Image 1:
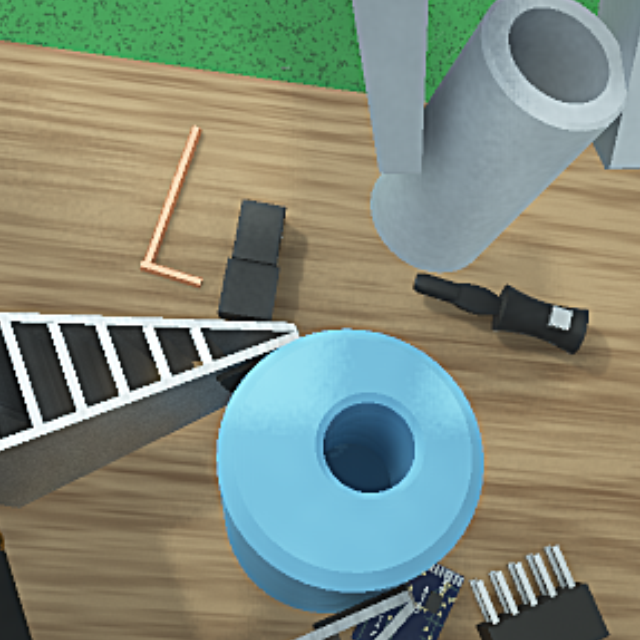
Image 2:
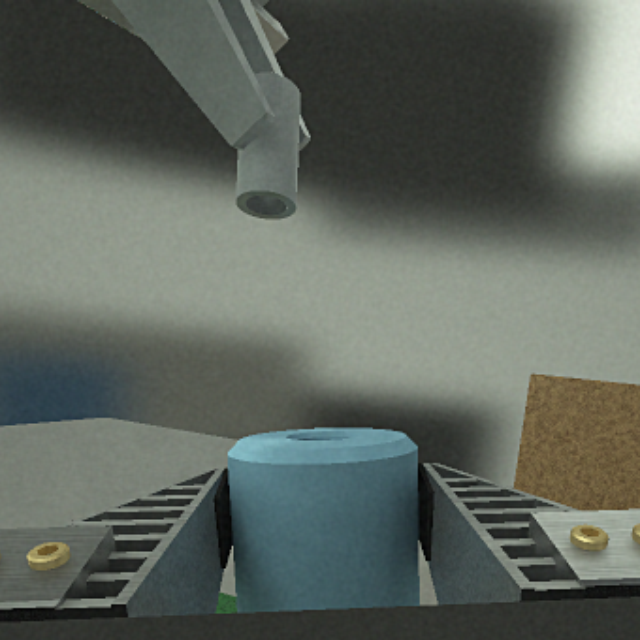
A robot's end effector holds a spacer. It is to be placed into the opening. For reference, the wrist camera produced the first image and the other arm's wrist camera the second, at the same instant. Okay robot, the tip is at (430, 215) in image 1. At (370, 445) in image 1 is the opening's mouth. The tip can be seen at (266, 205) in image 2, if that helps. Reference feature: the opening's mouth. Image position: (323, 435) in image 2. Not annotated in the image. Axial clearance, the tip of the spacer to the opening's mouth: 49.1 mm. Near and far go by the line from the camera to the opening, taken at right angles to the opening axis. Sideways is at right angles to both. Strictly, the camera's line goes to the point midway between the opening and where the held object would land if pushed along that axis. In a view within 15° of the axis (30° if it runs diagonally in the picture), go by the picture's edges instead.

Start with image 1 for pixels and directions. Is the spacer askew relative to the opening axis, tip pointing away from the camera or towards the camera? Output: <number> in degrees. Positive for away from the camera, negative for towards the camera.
-5
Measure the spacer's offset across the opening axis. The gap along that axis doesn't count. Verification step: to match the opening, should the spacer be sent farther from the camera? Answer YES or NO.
NO
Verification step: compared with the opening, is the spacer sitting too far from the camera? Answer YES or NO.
YES
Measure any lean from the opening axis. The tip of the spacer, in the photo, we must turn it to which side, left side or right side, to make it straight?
right
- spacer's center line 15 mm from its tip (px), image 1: (498, 130)
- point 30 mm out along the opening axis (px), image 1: (403, 381)
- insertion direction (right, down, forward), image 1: [-0.12, 0.33, 0.93]
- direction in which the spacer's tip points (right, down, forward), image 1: [-0.32, 0.33, 0.89]
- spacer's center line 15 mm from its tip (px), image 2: (269, 137)
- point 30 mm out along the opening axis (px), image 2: (318, 294)
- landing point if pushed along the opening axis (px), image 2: (277, 435)
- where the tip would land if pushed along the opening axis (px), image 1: (367, 373)
